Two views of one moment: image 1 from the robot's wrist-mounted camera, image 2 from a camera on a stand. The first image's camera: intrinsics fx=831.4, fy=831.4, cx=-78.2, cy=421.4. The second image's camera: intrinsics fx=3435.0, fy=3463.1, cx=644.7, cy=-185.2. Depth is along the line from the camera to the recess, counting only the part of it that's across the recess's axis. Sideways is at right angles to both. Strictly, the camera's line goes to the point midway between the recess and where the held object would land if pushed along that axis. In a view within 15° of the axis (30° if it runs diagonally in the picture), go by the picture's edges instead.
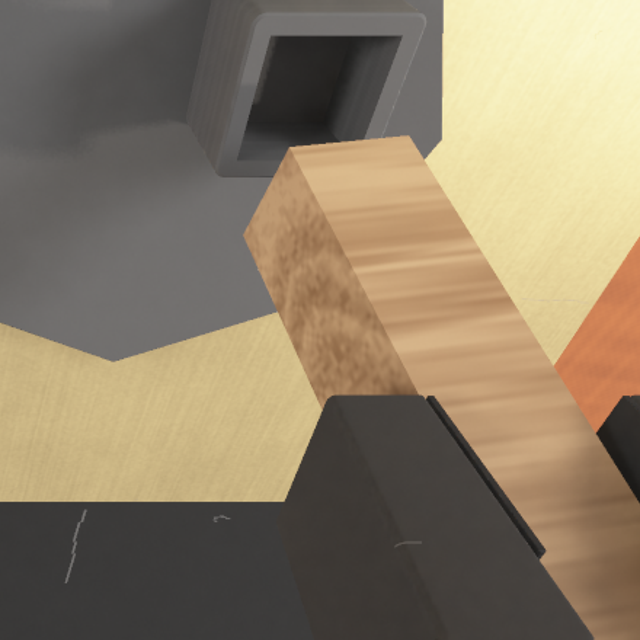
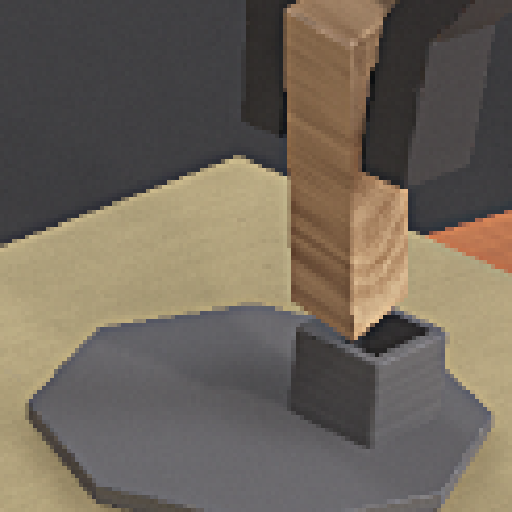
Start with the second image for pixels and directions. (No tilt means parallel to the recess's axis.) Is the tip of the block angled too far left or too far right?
Too far right
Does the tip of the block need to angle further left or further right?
Further left
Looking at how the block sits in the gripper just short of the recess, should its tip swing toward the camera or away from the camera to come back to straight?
Its tip should swing 19.7° toward the camera.
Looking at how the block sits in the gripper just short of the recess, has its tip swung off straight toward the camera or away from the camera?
Its tip has swung 19.7° away from the camera.
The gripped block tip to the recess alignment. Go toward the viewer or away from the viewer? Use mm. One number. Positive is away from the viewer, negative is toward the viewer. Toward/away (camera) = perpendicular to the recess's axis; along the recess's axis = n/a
5
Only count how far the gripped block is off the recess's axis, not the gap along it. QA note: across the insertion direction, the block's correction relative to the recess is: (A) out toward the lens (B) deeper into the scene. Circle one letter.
B
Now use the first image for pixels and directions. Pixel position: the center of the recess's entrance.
(315, 101)
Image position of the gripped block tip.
(319, 183)
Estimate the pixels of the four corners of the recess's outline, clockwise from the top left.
(270, 35), (402, 35), (355, 161), (236, 161)
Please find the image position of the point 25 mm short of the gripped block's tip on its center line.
(410, 355)
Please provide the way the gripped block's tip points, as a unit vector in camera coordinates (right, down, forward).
[-0.16, -0.86, 0.48]
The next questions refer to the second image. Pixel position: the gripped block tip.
(349, 301)
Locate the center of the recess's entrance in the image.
(371, 328)
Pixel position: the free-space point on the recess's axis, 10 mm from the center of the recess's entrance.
(376, 277)
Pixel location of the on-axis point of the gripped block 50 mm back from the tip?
(347, 86)
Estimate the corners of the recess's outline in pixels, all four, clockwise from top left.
(311, 327), (367, 301), (432, 330), (376, 356)
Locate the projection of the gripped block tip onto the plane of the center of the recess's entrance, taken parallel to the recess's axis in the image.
(346, 340)
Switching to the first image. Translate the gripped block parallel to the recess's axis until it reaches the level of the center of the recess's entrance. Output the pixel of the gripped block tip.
(298, 155)
